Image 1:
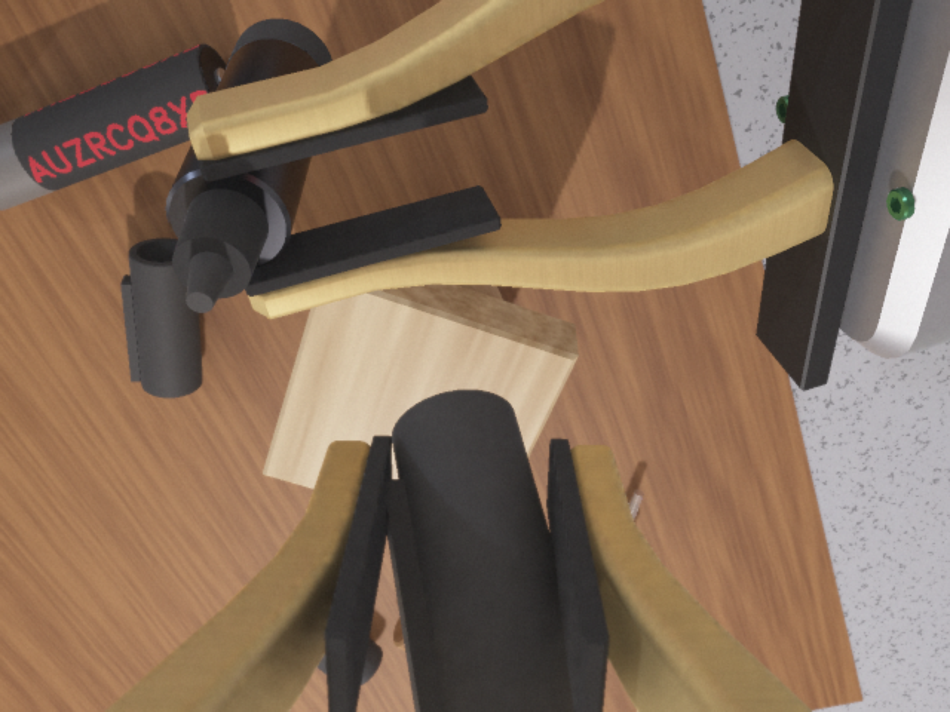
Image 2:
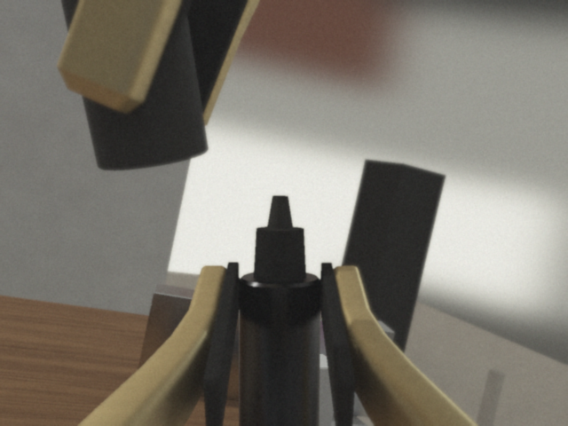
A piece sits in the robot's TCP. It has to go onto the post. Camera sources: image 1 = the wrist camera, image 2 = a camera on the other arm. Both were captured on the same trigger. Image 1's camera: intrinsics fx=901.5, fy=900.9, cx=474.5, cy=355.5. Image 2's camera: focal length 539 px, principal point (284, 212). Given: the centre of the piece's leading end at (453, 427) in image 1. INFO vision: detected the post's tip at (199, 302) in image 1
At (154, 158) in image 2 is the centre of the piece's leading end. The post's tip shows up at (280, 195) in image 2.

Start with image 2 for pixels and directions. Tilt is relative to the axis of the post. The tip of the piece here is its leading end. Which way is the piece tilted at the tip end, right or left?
Right

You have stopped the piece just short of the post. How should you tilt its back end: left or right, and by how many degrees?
Right, 9°

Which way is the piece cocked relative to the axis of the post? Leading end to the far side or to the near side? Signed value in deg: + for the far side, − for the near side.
+11

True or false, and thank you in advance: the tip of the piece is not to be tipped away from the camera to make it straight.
True

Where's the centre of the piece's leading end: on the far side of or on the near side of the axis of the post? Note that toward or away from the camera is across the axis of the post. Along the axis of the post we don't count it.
Near side

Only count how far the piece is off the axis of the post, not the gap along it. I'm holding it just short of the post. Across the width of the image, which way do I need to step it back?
To the right.
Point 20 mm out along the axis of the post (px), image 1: (155, 424)
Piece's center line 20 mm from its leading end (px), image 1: (486, 567)
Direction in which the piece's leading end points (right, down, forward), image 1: [-0.20, -0.75, 0.63]
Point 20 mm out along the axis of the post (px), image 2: (280, 96)
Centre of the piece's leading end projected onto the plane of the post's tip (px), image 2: (155, 201)
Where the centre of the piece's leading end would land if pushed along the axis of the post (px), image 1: (455, 392)
